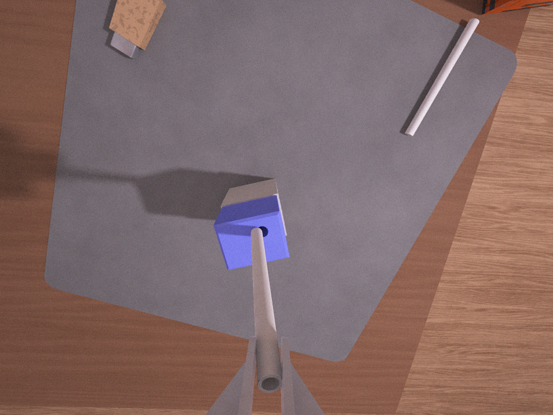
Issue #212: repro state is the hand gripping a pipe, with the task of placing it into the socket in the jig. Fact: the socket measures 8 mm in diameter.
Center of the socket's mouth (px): (262, 231)
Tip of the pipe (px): (256, 232)
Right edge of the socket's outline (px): (268, 232)
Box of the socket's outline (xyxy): [256, 226, 268, 237]
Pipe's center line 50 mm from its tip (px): (260, 279)
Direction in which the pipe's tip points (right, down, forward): [-0.10, -0.33, 0.94]
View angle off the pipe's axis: 25 degrees
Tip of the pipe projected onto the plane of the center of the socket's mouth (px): (256, 231)

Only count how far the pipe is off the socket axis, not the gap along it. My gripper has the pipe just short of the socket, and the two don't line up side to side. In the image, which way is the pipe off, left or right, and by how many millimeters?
Left, 4 mm

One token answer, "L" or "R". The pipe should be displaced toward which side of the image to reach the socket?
R

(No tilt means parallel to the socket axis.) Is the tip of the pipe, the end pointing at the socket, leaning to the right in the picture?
No

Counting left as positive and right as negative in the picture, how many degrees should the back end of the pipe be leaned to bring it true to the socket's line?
4°

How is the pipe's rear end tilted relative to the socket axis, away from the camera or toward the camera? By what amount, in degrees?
Away, 1 degree

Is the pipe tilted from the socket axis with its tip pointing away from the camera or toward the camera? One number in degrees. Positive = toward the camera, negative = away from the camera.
1
